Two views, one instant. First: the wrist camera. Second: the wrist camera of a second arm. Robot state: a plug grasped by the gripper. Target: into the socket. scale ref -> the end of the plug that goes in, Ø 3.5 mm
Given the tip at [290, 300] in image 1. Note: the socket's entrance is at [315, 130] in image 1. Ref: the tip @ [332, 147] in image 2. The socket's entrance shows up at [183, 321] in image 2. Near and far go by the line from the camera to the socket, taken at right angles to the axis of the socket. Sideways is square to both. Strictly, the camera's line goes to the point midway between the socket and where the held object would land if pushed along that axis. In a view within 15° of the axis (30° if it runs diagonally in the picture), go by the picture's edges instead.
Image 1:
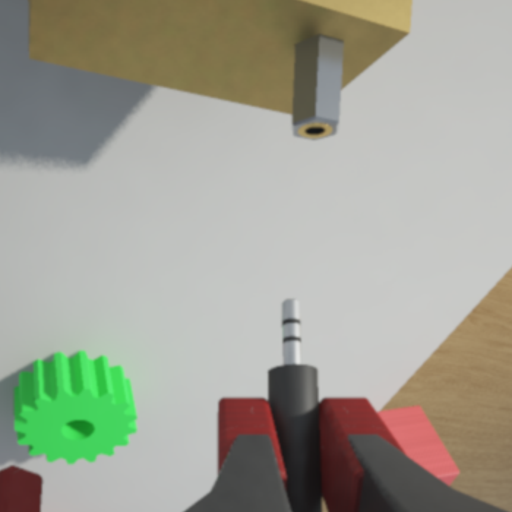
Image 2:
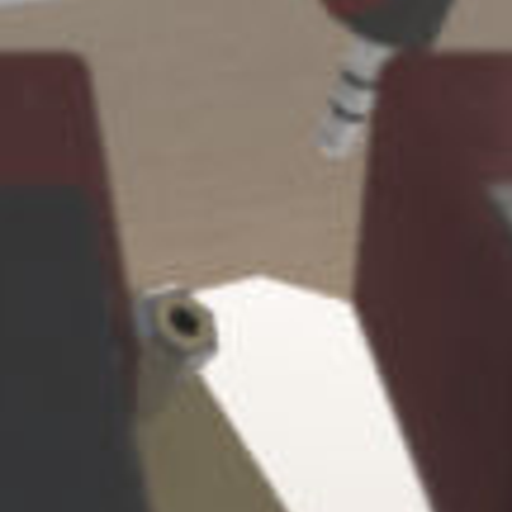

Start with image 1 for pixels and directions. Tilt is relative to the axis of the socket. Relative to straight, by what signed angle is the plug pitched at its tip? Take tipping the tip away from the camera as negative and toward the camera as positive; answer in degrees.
-17°
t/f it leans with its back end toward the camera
true
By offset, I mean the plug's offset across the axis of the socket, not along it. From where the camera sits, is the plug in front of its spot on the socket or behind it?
in front
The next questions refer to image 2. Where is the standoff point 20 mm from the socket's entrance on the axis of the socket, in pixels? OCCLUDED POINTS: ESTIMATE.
[289, 209]
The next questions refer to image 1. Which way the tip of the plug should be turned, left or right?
It should be turned to the right.
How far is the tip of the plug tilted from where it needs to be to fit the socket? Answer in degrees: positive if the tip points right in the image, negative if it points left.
-4°
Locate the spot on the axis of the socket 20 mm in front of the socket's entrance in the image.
[309, 242]
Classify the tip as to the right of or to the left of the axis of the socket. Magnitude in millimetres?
Left, 3 mm
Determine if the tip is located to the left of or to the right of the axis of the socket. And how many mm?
Left, 3 mm
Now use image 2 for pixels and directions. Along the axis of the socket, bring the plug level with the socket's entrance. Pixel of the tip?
[160, 330]
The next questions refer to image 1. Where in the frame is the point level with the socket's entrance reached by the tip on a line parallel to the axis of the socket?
[298, 127]
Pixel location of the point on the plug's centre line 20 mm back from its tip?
[293, 402]
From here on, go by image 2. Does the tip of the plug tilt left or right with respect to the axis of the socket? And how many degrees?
Right, 17°
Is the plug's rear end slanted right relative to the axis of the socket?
No
